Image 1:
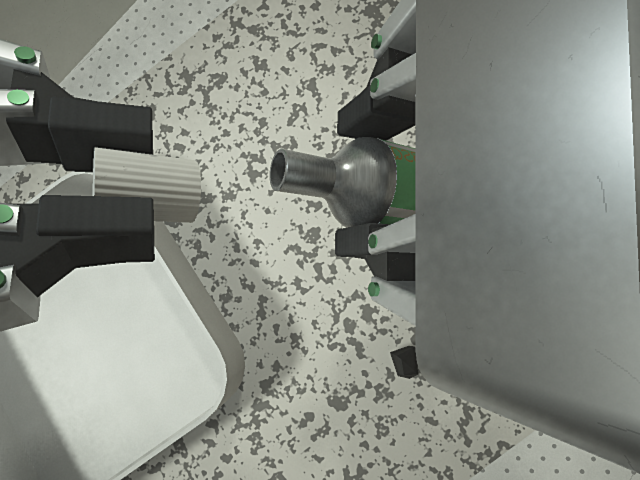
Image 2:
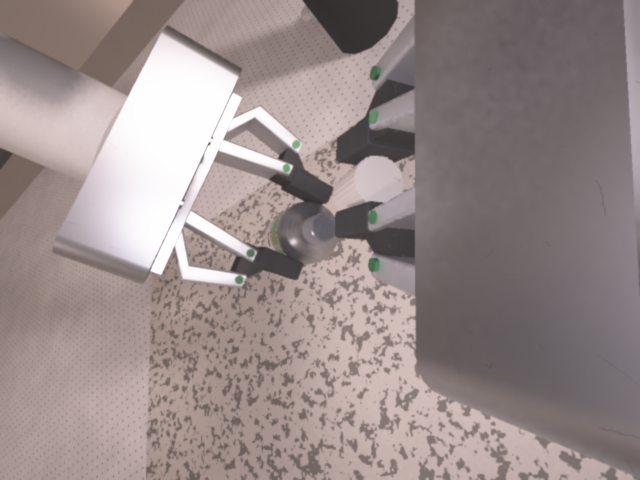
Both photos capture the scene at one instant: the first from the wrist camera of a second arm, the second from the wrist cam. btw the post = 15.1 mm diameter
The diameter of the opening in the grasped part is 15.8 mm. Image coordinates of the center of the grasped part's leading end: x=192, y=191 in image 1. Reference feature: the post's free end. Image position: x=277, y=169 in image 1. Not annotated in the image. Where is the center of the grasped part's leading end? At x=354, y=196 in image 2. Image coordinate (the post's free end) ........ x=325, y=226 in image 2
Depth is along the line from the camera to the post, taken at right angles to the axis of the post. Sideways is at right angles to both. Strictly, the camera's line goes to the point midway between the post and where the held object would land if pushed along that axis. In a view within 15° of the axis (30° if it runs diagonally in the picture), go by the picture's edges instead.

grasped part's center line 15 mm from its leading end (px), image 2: x=366, y=188
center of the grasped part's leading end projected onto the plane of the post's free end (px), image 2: x=334, y=206
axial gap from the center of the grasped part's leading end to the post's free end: 28 mm
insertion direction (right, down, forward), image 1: [0.86, 0.07, 0.51]
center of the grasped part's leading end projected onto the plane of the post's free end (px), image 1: x=275, y=202
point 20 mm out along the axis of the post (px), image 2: x=337, y=222
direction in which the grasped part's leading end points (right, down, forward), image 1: [0.85, 0.02, 0.53]
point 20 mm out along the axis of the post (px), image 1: x=221, y=160
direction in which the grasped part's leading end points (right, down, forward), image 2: [-0.26, 0.11, 0.96]
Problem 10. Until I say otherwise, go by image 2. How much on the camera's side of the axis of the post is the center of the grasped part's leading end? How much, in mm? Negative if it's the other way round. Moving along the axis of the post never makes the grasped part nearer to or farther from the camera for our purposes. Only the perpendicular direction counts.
-9
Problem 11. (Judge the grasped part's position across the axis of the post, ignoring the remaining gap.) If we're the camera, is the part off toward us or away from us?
away from us
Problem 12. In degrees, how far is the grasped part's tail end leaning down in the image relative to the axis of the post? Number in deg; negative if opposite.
-2
